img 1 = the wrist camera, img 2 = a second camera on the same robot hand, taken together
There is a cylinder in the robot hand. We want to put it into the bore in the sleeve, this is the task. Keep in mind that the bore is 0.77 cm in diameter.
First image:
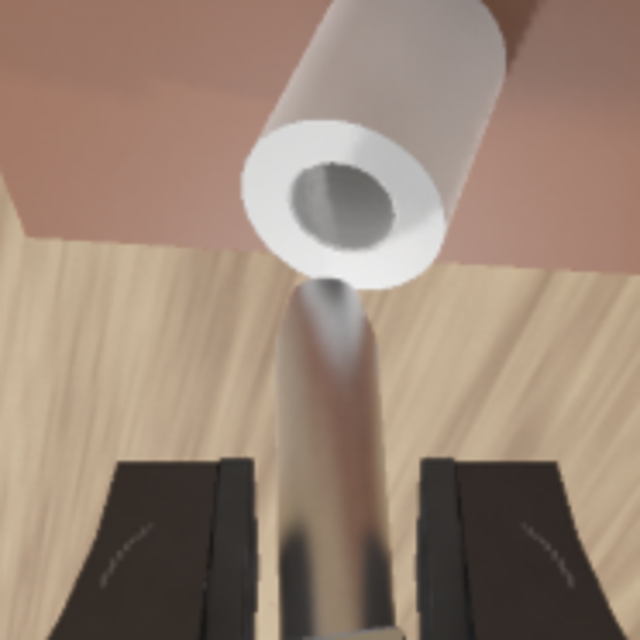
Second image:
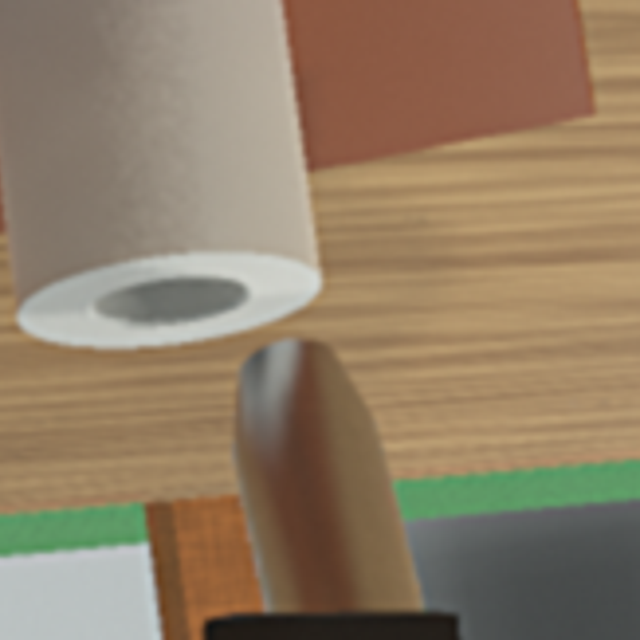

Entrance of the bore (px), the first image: (342, 208)
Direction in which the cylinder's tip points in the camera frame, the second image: [-0.21, -0.89, 0.41]
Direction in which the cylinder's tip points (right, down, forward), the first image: [-0.03, -0.80, 0.60]
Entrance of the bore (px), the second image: (170, 302)
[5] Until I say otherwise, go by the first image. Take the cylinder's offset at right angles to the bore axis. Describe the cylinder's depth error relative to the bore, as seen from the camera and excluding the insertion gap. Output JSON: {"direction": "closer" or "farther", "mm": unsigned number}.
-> {"direction": "farther", "mm": 5.1}
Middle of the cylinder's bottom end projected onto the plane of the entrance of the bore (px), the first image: (340, 264)
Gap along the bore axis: 4.1 mm
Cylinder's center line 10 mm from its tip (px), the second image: (328, 542)
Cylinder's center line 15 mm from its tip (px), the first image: (331, 467)
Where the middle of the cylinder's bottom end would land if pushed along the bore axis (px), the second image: (276, 288)
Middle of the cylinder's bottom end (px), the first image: (324, 300)
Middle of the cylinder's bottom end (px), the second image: (287, 368)
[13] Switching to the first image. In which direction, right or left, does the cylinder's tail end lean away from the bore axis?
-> Right
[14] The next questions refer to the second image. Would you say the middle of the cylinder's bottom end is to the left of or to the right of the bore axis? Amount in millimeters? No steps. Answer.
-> 5.3 mm right
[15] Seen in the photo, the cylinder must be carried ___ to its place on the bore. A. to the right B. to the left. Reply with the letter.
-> B
